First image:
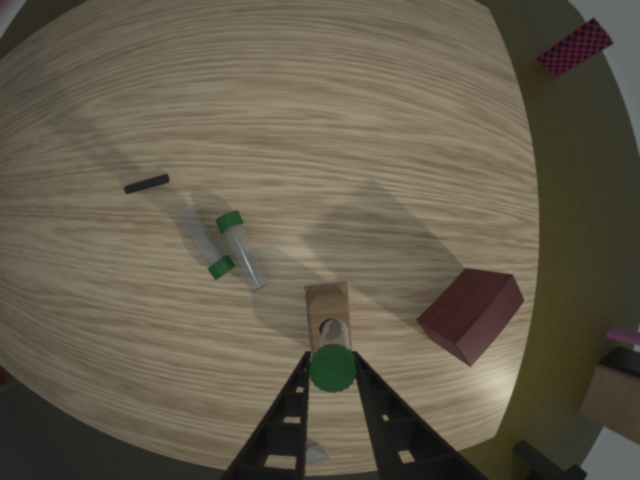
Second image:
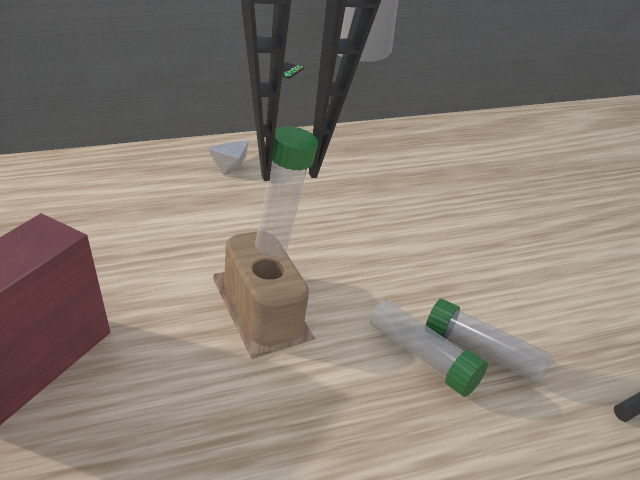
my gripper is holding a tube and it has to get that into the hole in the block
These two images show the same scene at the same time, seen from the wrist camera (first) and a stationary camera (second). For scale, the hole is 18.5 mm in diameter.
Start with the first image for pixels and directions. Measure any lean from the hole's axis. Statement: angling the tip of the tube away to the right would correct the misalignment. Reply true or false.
false
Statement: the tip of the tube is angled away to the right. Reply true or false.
true
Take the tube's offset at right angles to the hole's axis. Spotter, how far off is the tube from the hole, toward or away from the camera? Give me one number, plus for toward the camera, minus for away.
+6.3 mm
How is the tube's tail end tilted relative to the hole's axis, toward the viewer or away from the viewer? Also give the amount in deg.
4° toward
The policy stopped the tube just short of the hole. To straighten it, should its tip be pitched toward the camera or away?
Its tip should be pitched toward the camera.
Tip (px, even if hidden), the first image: (335, 330)
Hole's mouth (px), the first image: (330, 329)
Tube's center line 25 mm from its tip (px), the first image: (334, 342)
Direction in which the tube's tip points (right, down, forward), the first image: [0.07, 0.05, 1.00]
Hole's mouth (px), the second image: (268, 268)
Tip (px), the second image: (271, 247)
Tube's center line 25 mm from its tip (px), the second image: (279, 209)
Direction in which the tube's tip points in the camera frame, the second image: [-0.22, 0.78, 0.59]
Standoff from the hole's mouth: 20.5 mm
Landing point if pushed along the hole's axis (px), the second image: (268, 276)
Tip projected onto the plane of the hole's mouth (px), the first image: (333, 321)
